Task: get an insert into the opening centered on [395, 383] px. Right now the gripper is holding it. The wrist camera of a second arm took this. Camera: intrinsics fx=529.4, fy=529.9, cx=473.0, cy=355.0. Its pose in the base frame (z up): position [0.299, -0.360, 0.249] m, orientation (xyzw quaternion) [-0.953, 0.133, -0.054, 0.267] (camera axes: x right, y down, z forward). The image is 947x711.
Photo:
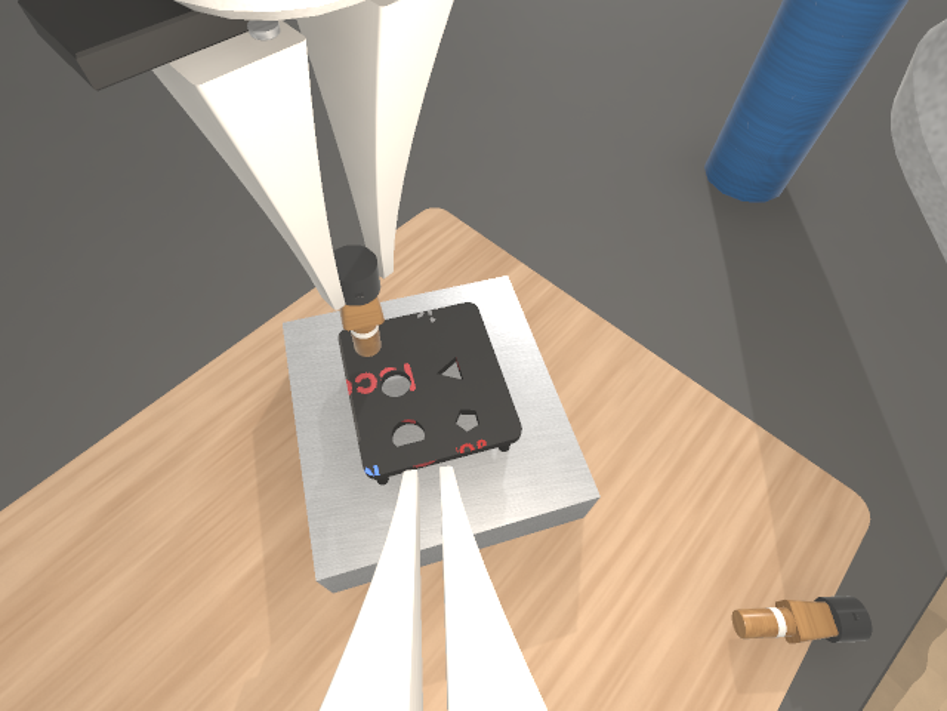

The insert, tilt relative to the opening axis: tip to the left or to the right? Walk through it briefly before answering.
Tip at (367, 346)
30 mm back along its center line: (359, 300)
If it were straight, that would be at (356, 302)
The difference has a component of 2.8 px to the right
At about 2.78 px/mm, that's 2.8 / 2.78 = 1.0 mm
Its upper end leans asin(1.0 / 30) = 2° that way, so its tip points to the left
Answer: left
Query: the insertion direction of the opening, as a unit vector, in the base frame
[0.00, 0.00, -1.00]
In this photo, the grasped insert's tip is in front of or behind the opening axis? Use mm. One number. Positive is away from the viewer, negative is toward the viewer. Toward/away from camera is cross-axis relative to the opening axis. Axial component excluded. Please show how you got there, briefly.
Tip at (367, 346), opening at (395, 383)
Gap along the axis ≈ 8.8 mm
Pushed straight in, it lands at (370, 357)
Its miss has a component of 30.7 px away from the viewer
Scale that way ≈ 2.03 px/mm
Offset = 30.7 / 2.03 = 15.1 mm
Answer: 15.1
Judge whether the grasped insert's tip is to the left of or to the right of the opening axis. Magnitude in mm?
left, 7.6 mm
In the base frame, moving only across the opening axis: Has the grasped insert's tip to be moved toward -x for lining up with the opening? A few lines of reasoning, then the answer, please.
Move to the right ≈ 7.6 mm, along [1.00, -0.01, 0.00]
Move away from the viewer ≈ -15.1 mm, along [0.01, 1.00, 0.00]
x: 7.6 × 1.0 + -15.1 × 0.01 = 7.4 mm
Answer: no
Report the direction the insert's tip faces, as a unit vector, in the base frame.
[-0.03, -0.02, -1.00]
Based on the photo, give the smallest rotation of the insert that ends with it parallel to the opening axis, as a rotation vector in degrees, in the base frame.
[1, -2, 0]
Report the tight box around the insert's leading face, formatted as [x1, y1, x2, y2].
[355, 336, 380, 356]
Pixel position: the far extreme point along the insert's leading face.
(365, 336)
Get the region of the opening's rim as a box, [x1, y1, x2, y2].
[380, 370, 410, 396]
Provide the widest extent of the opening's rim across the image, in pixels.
30 px
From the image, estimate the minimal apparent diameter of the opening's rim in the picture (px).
26 px
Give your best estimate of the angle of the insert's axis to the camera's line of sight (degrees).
35°
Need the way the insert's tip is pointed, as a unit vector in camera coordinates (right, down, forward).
[-0.06, 0.54, 0.84]
